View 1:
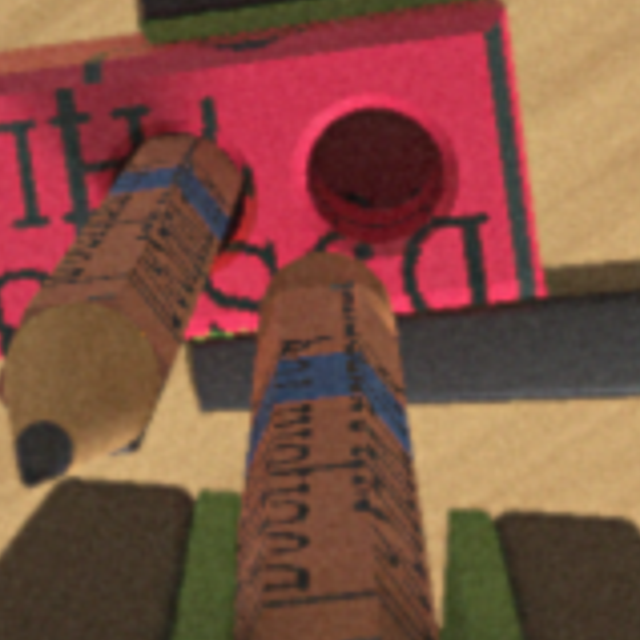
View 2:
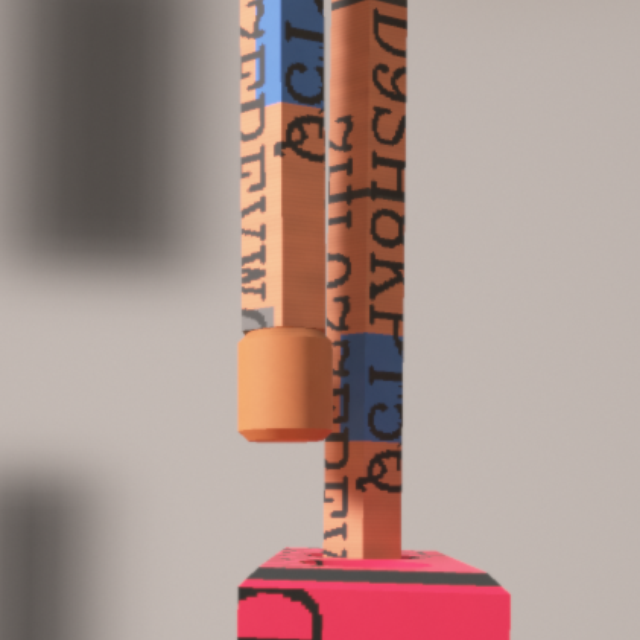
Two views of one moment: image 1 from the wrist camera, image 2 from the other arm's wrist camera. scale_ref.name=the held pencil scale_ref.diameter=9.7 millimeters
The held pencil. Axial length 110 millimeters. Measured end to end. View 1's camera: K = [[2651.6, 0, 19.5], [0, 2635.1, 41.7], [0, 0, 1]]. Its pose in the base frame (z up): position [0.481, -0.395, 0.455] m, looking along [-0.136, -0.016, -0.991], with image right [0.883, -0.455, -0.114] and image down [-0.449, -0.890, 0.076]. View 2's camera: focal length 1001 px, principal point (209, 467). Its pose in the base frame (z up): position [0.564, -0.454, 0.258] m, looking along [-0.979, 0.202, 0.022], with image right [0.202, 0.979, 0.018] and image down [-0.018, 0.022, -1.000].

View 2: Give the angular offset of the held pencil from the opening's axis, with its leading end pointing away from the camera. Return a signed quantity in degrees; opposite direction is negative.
1
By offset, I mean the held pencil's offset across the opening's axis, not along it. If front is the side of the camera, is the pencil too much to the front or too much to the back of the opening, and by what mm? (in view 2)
Too much to the back, 5 mm.
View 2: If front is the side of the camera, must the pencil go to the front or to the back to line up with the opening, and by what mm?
To the front, 5 mm.
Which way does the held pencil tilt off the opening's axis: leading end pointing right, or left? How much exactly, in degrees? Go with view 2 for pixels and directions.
right, 1°
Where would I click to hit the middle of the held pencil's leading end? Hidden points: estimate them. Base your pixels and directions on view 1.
(325, 313)
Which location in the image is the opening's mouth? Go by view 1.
(374, 176)
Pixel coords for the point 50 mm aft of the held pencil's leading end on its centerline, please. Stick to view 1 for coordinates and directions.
(329, 496)
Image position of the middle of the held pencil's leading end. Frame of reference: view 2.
(285, 440)
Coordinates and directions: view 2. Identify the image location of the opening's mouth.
(365, 563)
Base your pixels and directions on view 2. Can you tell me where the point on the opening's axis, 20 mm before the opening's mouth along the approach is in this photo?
(367, 355)
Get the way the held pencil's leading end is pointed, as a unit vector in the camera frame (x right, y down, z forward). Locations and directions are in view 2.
[0.00, 1.00, -0.02]
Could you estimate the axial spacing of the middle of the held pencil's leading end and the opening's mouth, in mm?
12 mm
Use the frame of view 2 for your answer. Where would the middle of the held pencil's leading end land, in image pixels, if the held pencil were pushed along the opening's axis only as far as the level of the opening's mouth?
(283, 558)
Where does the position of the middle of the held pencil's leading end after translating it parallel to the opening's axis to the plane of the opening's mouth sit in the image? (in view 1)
(328, 286)
